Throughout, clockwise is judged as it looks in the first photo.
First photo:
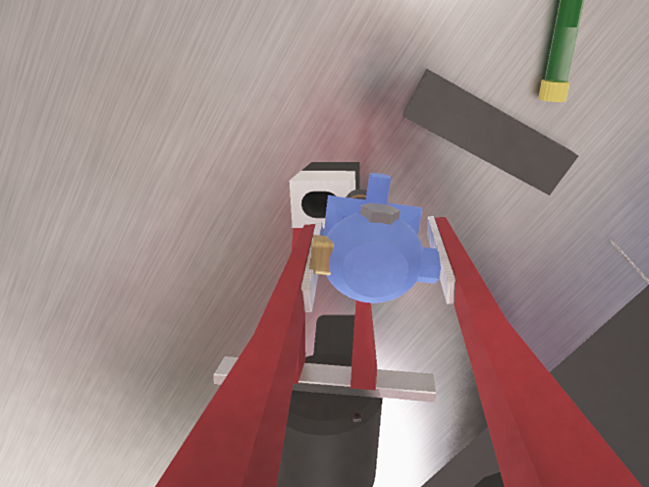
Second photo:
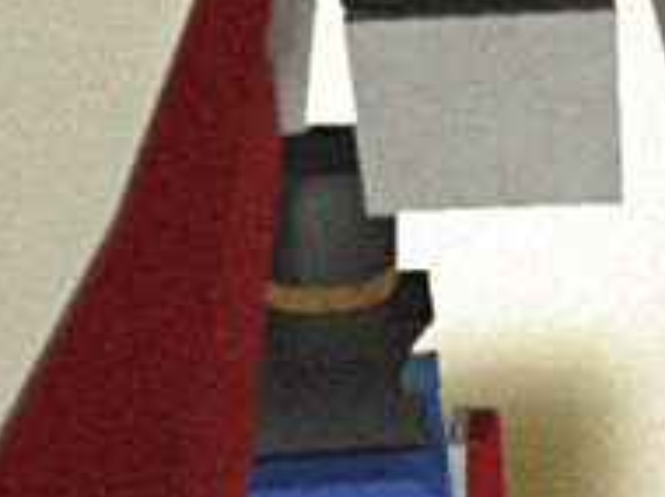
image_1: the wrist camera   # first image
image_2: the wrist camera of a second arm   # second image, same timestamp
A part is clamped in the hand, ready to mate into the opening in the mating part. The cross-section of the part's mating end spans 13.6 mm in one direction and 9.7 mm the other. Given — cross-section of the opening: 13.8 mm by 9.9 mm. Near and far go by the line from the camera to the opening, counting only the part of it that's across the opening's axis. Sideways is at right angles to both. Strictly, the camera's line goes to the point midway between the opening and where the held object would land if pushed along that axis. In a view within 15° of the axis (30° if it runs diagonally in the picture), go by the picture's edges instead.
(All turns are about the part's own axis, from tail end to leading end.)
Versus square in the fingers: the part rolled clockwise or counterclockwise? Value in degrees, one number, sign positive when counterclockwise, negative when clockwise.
-11
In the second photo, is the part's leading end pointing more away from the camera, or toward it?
Toward
